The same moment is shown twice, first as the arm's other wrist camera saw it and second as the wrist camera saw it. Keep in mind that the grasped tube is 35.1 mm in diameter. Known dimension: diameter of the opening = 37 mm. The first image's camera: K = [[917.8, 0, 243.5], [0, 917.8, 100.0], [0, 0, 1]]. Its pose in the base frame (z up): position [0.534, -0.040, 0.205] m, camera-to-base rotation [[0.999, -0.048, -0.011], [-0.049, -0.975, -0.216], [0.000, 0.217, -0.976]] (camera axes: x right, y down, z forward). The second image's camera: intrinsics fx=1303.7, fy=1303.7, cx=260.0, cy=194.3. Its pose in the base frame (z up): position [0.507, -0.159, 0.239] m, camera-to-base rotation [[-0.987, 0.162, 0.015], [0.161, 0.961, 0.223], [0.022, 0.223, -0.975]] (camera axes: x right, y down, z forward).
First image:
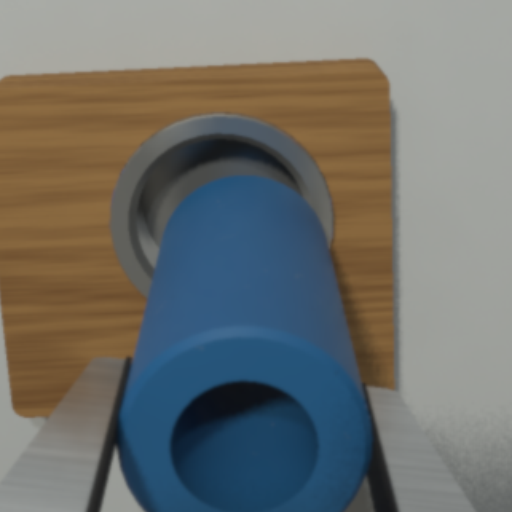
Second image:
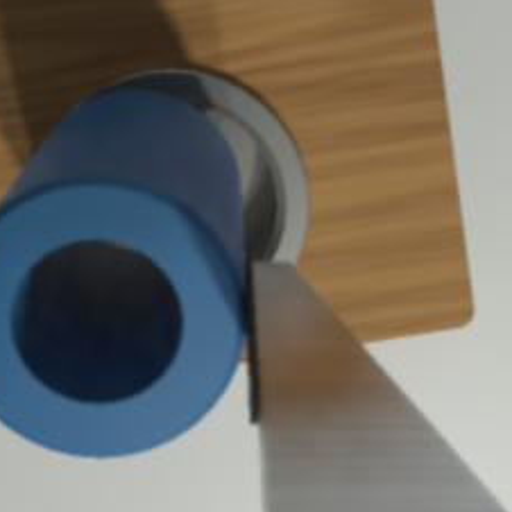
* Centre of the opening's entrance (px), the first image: (221, 223)
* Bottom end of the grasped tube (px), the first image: (244, 255)
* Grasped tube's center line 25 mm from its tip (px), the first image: (244, 307)
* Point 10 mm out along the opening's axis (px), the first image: (220, 240)
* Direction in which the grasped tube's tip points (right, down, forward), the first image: [0.00, -0.22, 0.98]
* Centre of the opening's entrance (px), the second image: (171, 207)
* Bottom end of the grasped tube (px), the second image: (137, 192)
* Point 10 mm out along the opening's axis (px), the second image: (169, 221)
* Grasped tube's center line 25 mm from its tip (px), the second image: (126, 229)
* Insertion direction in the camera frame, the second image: [-0.02, -0.22, 0.97]
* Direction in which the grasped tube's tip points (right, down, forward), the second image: [-0.02, -0.22, 0.97]
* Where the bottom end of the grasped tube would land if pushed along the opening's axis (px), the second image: (140, 184)
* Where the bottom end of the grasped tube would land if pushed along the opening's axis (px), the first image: (244, 244)
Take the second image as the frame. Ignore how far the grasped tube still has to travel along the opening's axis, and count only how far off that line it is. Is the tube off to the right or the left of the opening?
It's off to the left.
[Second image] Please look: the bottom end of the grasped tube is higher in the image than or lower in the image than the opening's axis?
Higher
